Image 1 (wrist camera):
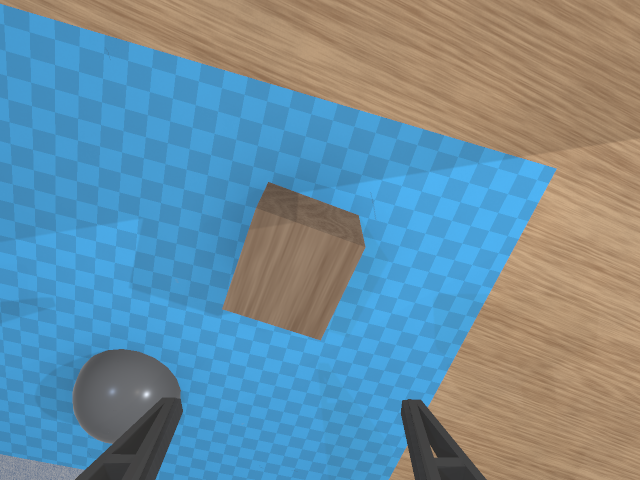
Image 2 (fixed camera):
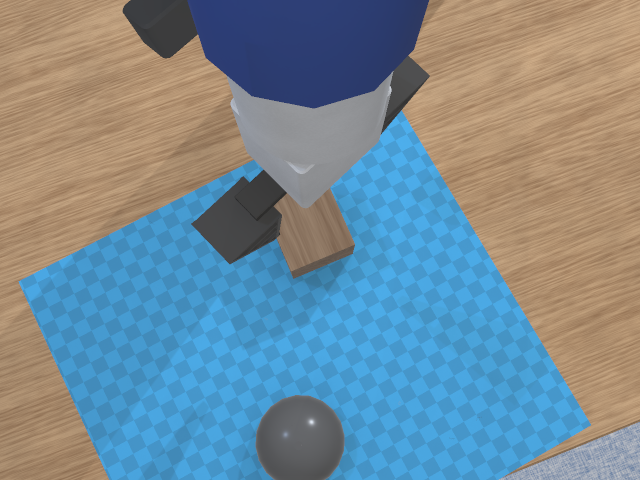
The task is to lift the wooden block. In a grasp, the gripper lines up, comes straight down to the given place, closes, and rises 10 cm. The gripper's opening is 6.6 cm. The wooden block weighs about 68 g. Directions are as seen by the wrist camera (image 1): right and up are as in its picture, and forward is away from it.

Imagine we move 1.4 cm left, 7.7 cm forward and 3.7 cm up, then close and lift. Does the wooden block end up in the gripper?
No

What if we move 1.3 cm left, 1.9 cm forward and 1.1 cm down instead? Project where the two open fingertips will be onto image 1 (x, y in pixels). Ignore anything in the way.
(163, 412) and (351, 413)

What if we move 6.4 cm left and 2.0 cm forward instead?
(20, 381) and (206, 382)
